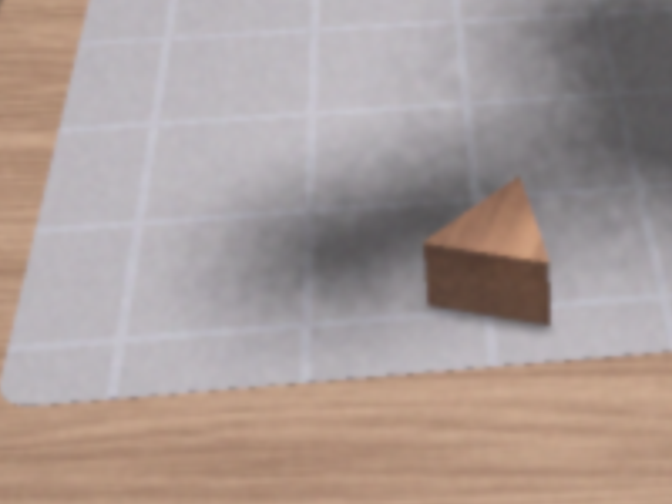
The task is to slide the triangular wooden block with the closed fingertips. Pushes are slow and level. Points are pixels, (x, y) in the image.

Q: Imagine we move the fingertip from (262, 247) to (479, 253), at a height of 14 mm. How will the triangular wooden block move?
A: It slides, and turns counterclockwise by about 45° (seen from above).
